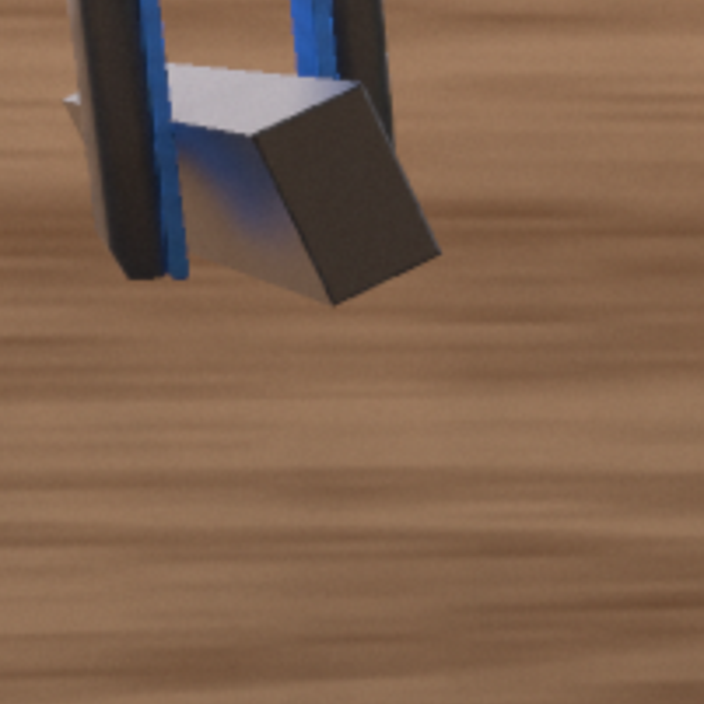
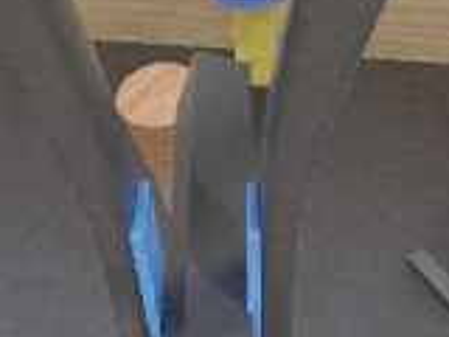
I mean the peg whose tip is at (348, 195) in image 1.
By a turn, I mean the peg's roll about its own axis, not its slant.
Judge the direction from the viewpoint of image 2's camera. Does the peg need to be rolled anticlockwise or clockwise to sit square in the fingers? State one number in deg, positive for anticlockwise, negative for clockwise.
19
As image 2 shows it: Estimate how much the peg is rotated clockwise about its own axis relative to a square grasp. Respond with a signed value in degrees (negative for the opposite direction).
19
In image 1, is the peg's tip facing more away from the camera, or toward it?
Toward
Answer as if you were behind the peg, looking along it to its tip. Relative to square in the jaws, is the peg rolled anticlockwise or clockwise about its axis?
Clockwise
